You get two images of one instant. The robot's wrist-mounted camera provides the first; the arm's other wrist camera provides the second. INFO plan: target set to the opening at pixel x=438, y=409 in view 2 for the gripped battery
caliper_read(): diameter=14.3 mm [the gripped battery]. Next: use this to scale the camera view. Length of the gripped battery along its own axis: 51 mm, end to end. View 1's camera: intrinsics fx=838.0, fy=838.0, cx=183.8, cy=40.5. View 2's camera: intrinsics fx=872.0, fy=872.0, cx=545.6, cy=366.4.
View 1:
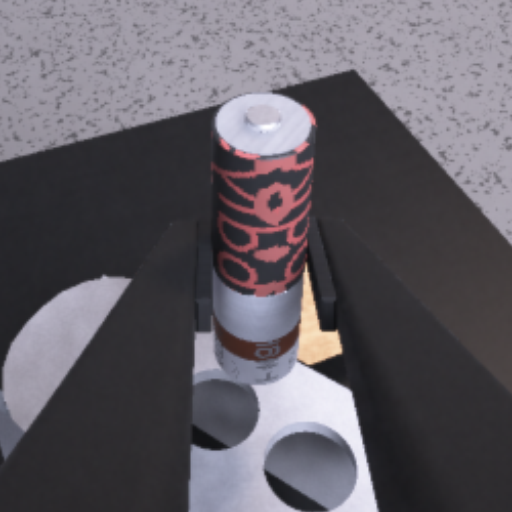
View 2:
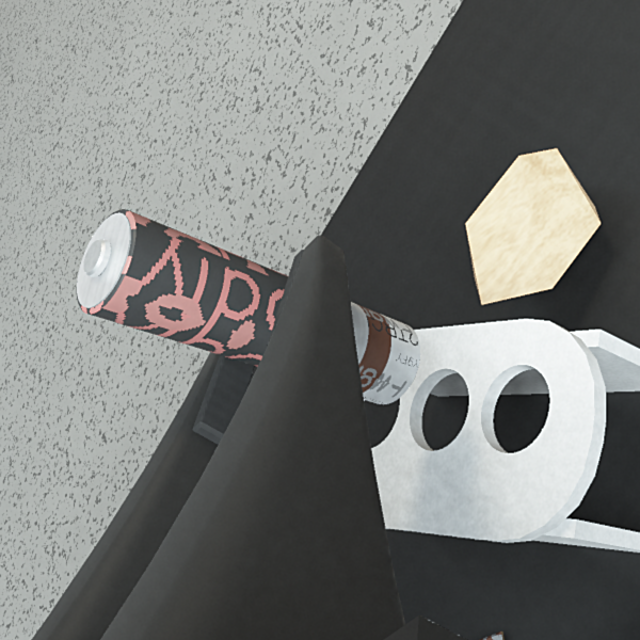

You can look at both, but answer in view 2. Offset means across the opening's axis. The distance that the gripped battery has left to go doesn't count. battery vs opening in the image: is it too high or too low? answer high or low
high
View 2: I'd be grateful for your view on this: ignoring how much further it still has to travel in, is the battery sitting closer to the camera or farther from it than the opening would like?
closer
